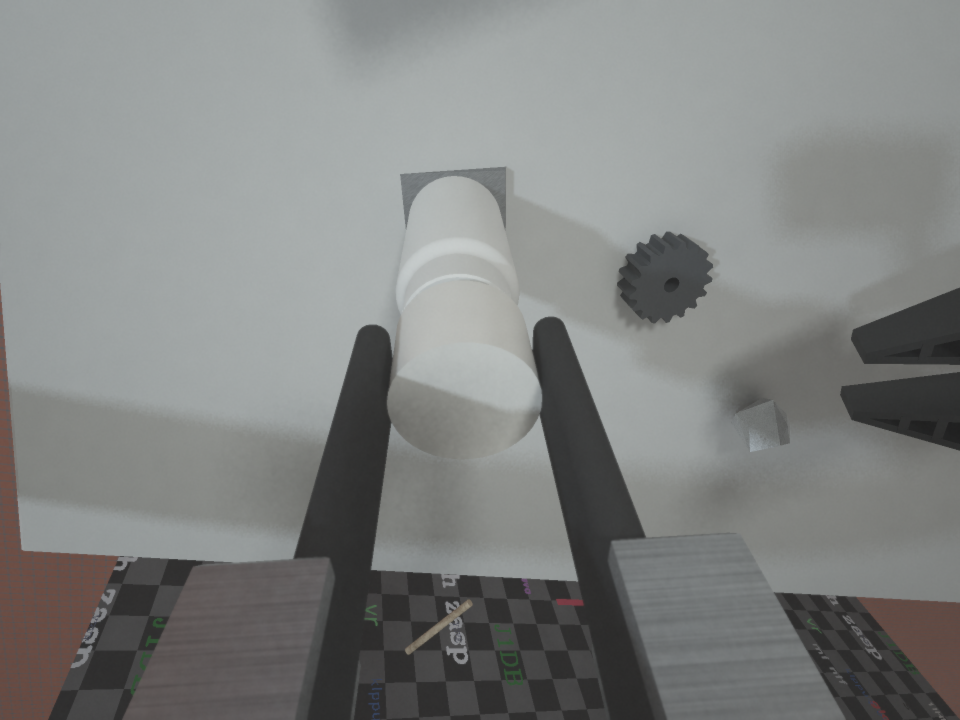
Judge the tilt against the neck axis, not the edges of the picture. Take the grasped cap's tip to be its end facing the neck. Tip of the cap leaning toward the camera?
Yes
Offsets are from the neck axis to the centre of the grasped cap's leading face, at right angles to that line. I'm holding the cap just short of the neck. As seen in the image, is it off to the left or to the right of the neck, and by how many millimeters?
To the right, 0.7 mm
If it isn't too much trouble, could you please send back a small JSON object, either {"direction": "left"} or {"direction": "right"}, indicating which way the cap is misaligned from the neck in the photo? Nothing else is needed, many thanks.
{"direction": "right"}
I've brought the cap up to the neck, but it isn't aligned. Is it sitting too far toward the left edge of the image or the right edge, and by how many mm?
The right edge, 0.7 mm
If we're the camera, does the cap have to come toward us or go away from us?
toward us
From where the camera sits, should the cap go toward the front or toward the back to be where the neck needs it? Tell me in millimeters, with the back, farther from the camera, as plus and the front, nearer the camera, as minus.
-2.9 mm
